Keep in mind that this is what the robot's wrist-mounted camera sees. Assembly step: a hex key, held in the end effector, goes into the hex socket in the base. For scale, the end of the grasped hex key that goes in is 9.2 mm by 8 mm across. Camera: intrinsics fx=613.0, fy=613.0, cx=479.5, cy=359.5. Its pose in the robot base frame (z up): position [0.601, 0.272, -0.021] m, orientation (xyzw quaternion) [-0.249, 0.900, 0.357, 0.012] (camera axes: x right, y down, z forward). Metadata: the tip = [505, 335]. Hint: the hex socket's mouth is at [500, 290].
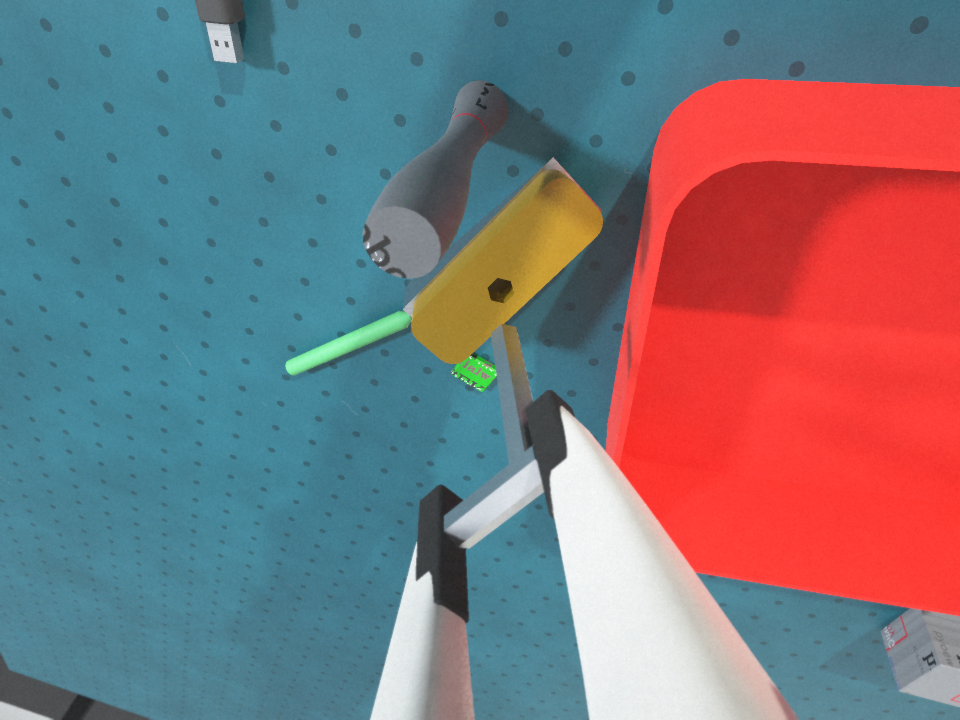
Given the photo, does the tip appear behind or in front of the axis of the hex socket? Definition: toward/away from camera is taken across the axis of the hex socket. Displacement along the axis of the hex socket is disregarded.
behind
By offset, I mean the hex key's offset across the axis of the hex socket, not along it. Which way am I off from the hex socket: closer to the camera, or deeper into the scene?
Deeper into the scene.
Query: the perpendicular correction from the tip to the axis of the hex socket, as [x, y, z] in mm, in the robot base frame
[1.4, -4.4, -1.4]
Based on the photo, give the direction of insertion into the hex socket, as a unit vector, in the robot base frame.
[0.10, 0.34, -0.94]
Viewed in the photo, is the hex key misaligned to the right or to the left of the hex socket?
Left
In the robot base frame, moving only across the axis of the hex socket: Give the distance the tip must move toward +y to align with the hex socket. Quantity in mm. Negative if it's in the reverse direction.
-4.4
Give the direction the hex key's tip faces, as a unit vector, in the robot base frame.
[0.13, 0.28, -0.95]
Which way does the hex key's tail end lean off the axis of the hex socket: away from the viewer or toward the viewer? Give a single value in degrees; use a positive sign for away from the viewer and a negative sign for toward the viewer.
4
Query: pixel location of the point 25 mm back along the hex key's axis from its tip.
[512, 377]
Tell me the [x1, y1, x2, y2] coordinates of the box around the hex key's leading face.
[493, 325, 516, 346]
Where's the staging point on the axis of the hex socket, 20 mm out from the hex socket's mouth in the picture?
[506, 311]
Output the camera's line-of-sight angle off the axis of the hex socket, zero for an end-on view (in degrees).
20
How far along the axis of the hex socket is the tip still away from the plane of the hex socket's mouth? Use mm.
27.9 mm
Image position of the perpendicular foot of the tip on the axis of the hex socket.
[508, 321]
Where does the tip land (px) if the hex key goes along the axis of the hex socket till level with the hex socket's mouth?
[497, 303]
